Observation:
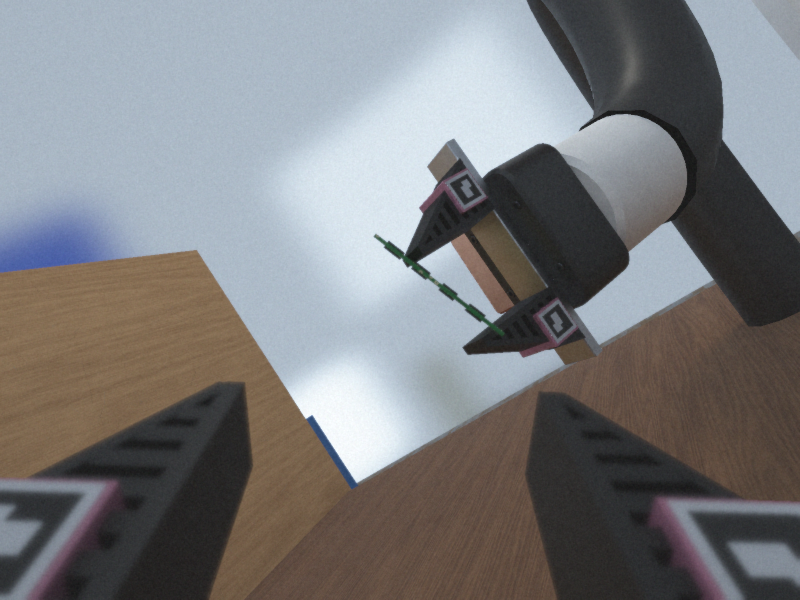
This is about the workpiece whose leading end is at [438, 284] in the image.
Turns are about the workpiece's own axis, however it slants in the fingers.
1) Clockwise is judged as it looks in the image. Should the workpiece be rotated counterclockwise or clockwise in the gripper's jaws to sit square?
clockwise

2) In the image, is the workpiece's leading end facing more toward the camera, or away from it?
toward

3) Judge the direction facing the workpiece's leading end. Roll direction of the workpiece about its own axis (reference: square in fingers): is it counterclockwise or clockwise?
counterclockwise
